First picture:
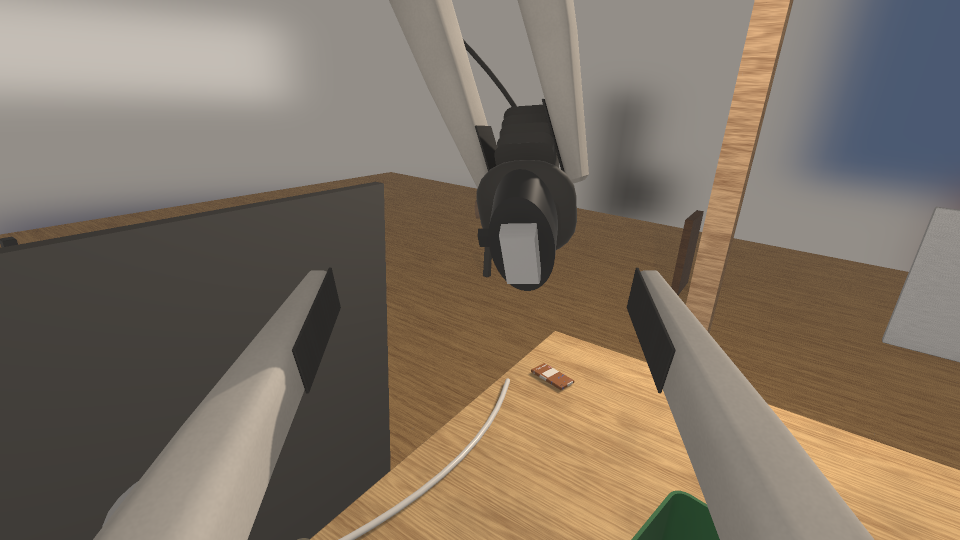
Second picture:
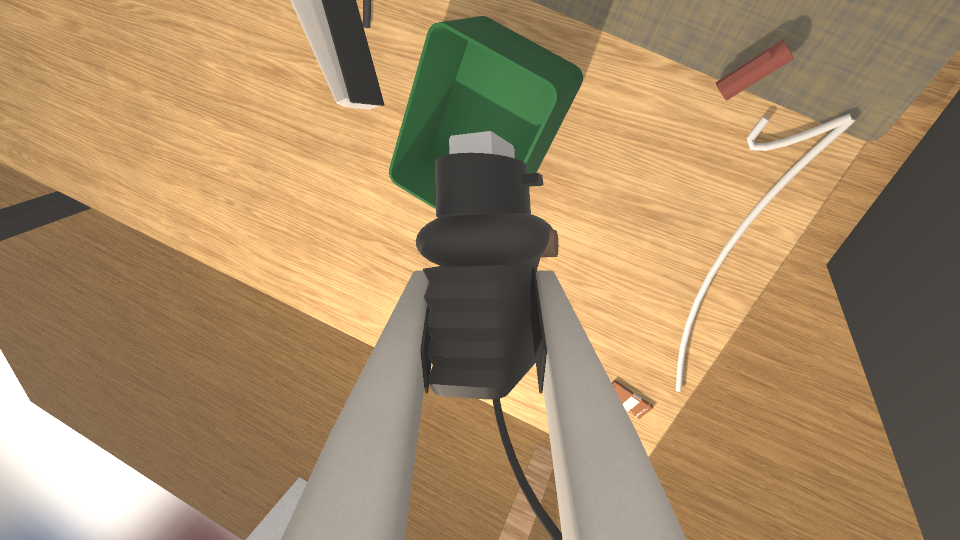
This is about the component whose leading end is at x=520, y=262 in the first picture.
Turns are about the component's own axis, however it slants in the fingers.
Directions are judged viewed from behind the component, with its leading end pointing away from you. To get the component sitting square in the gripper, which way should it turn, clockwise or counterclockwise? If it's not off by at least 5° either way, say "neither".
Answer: Clockwise

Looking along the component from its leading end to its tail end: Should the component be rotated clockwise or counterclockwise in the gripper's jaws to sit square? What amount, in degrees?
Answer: 19° counterclockwise

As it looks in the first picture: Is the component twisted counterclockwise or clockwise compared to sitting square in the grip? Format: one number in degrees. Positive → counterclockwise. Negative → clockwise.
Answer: -19

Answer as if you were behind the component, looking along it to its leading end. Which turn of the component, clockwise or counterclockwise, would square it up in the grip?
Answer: Clockwise
